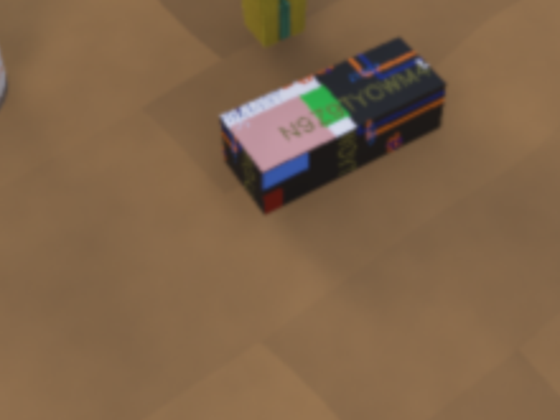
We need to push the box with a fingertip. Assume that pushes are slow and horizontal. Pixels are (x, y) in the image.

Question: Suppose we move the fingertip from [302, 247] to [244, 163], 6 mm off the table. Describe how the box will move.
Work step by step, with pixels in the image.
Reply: In the image, it goes mostly up.
The center of mass is at [335, 122]. Projected to the push's height, it's at [334, 134].
The push's line passes left of the center of mass.
Pushing up, left of the center of mass, turns it clockwise.
Answer: It slides, and turns clockwise by about 30° (seen from above).
